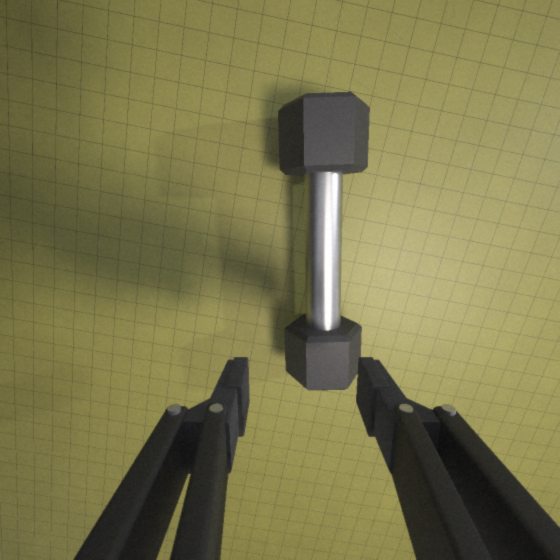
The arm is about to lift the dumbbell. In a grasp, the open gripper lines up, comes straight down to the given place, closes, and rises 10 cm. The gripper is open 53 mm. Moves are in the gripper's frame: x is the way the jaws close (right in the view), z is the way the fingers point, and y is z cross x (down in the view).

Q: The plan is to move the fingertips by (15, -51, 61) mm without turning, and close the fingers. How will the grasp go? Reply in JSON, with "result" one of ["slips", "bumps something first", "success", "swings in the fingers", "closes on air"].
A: {"result": "slips"}

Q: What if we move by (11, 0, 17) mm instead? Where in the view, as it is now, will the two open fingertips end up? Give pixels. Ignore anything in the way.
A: (272, 362) and (370, 362)

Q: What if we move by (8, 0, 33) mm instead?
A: (267, 349) and (357, 349)
